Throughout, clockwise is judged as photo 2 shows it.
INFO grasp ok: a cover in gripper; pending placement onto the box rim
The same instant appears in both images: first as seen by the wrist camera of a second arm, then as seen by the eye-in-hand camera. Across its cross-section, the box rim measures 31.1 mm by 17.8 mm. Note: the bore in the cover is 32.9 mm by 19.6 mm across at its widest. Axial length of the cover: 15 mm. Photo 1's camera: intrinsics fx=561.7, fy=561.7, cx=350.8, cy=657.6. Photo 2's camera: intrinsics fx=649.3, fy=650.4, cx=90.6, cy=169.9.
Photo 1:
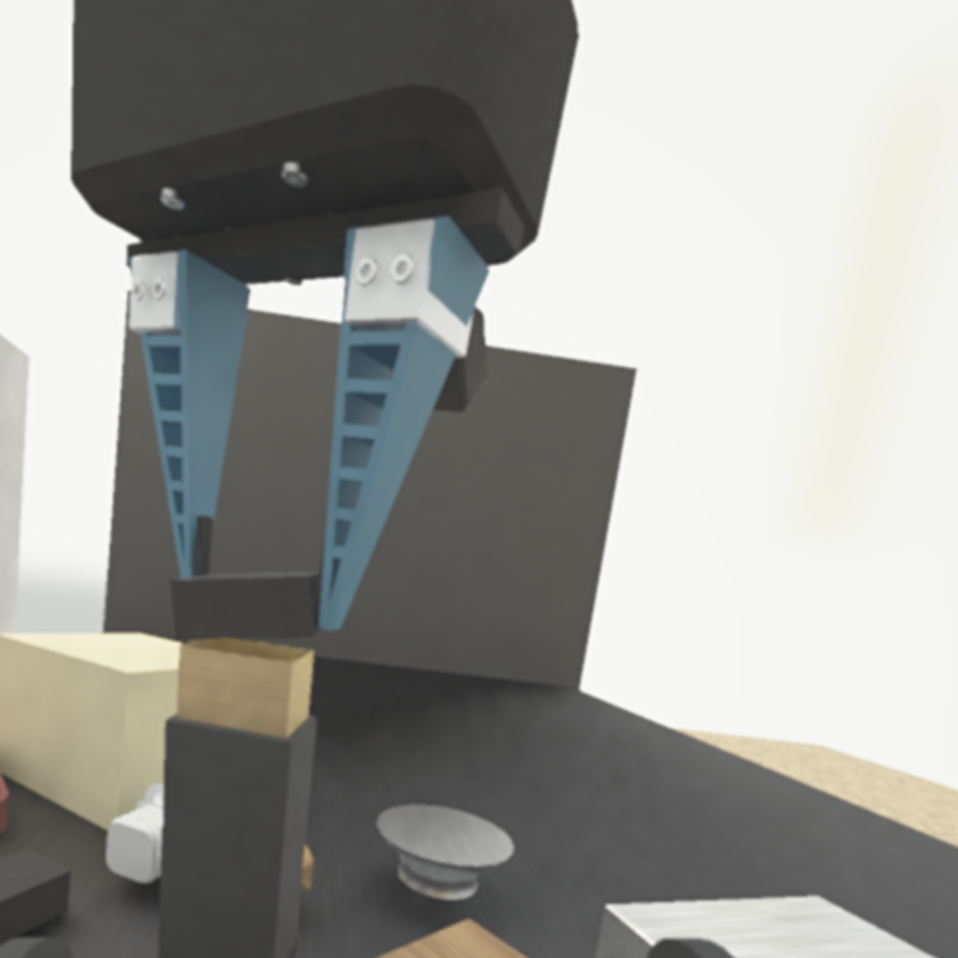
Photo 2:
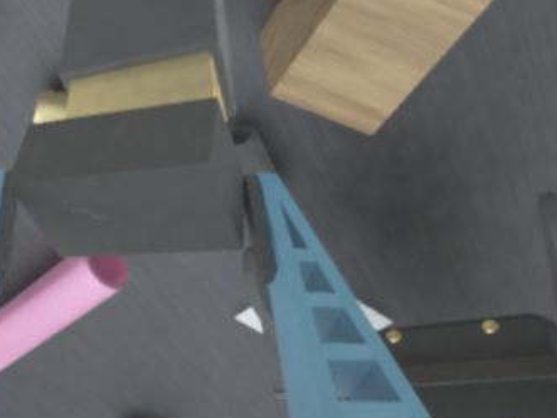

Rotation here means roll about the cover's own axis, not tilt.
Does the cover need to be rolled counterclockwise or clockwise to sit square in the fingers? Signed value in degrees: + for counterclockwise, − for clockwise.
-23
